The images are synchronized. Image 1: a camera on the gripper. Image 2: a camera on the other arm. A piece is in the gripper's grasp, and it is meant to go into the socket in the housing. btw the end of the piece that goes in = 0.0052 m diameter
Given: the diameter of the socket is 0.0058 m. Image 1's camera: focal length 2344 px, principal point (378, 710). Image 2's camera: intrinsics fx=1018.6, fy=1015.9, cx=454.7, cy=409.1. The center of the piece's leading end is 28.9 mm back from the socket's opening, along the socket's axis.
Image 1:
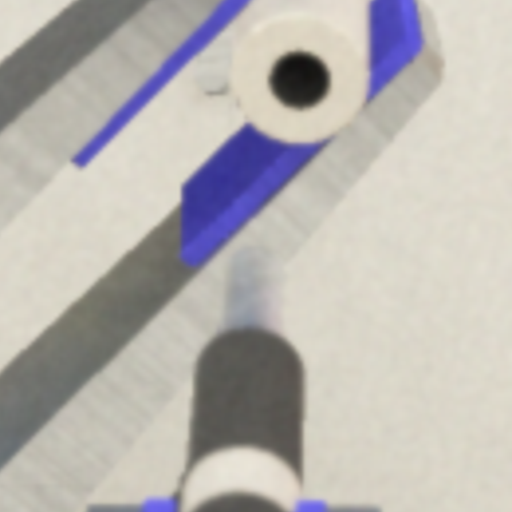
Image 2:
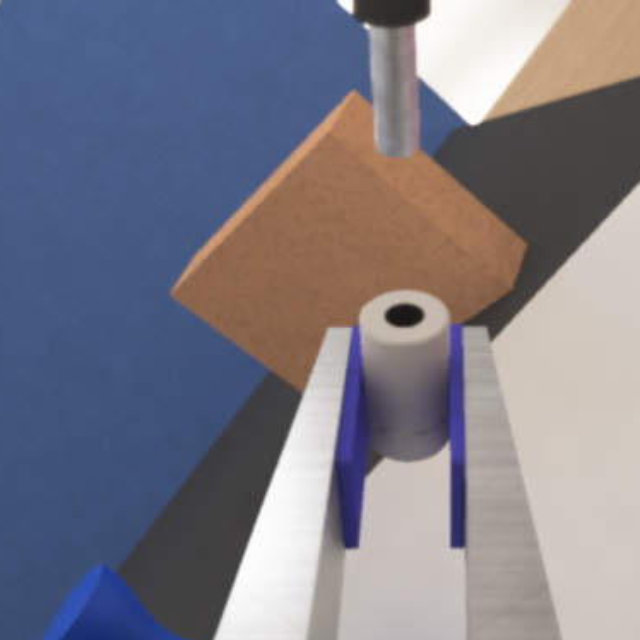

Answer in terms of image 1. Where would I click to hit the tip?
(255, 272)
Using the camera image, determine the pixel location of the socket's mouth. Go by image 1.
(299, 80)
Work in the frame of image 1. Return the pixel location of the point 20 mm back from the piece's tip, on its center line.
(248, 401)
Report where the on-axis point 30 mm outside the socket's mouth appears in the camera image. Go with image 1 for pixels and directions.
(295, 238)
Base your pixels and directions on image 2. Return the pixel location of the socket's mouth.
(404, 315)
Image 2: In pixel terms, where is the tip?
(397, 147)
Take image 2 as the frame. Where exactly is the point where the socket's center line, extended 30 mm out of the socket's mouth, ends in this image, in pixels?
(396, 119)
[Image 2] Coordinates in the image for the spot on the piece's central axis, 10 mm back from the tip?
(394, 66)
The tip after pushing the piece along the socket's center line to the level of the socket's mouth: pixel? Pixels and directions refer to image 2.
(405, 337)
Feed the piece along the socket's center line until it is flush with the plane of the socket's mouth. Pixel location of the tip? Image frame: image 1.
(263, 118)
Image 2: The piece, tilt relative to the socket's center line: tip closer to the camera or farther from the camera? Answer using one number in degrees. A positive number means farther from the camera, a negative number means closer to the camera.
0
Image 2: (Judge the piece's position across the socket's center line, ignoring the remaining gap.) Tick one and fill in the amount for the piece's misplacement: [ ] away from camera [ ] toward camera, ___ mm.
Toward camera, 5 mm
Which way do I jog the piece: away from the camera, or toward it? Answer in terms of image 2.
away
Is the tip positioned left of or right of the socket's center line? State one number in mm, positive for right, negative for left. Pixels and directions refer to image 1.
-3
